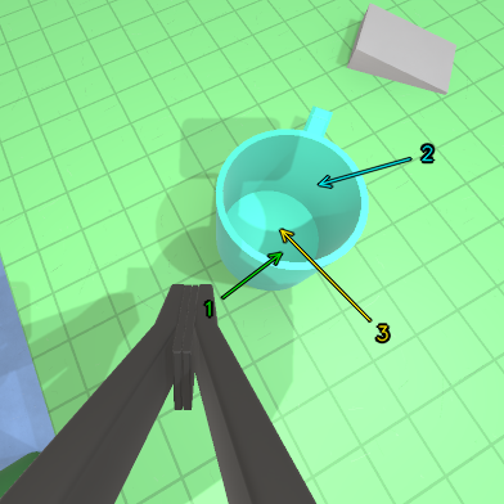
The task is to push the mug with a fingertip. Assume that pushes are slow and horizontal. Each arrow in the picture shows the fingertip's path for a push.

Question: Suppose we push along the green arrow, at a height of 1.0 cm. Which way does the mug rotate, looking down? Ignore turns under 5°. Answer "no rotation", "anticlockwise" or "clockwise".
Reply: anticlockwise
